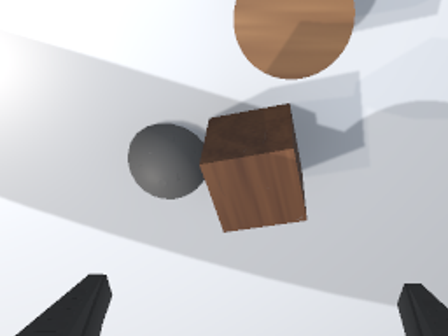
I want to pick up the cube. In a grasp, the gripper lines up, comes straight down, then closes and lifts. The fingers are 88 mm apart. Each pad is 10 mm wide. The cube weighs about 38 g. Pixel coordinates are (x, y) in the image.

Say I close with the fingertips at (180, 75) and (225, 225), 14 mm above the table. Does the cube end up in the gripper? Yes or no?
Yes
